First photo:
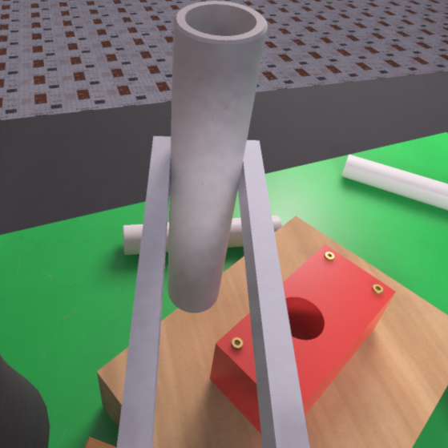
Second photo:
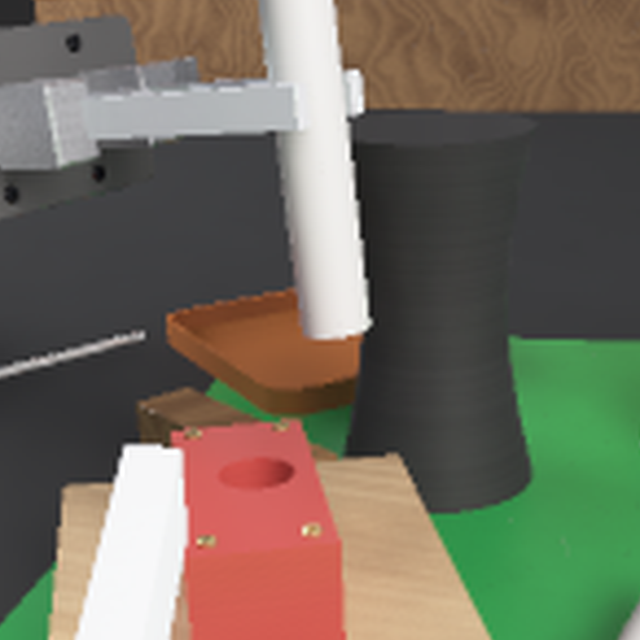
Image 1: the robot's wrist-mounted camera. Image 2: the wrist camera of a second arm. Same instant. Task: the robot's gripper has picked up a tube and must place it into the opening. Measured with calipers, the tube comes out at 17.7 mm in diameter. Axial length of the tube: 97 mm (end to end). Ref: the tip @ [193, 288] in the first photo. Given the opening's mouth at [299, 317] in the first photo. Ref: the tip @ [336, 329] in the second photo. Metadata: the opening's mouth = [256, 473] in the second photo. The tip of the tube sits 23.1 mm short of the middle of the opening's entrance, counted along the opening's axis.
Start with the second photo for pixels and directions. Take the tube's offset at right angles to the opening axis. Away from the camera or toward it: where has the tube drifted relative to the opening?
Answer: Away from it
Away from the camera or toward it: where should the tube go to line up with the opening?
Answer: Toward it
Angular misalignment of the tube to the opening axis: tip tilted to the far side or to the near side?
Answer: Near side
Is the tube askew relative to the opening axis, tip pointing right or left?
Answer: Right
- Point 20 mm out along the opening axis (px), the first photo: [311, 285]
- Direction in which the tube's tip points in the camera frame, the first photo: [-0.03, 0.73, 0.68]
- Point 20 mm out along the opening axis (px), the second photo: [250, 395]
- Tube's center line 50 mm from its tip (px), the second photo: [311, 130]
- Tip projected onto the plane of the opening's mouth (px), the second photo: [339, 412]
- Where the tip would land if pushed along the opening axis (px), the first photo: [189, 326]
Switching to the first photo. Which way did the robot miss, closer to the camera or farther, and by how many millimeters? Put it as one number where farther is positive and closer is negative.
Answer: -18.3 mm
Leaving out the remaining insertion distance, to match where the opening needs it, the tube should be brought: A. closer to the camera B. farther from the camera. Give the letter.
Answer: B
